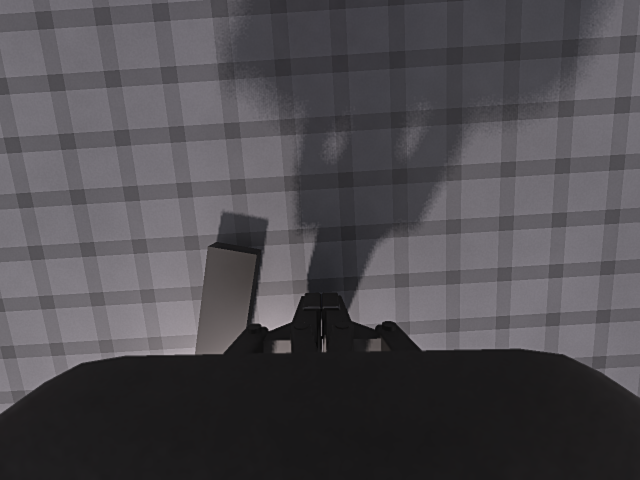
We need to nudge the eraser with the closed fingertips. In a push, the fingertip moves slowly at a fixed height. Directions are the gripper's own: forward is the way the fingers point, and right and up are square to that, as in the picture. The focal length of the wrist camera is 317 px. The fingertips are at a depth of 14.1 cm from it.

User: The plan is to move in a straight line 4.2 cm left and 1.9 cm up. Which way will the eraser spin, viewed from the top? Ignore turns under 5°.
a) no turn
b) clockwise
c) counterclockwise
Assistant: c

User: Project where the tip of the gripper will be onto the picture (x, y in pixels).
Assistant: [224, 278]

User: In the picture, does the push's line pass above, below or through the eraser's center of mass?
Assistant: Above it
